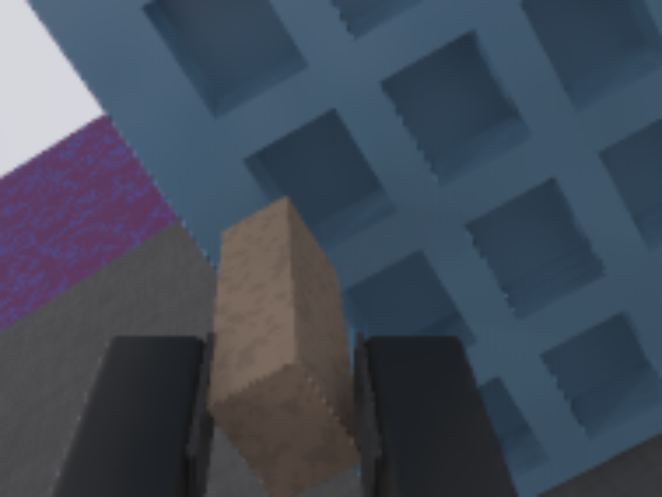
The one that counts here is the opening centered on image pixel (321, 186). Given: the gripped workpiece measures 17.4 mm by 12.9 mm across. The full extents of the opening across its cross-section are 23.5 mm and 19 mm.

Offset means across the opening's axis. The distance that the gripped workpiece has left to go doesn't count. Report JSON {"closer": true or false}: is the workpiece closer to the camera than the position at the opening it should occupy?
{"closer": false}

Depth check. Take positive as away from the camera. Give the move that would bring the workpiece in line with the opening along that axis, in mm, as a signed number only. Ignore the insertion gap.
-9.2

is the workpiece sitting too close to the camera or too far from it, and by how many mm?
too far from the camera, 9.2 mm

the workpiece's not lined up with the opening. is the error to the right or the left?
to the left

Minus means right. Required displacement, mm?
-8.3 mm

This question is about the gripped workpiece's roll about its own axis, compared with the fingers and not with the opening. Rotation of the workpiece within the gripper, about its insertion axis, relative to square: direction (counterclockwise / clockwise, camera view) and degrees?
counterclockwise, 31°
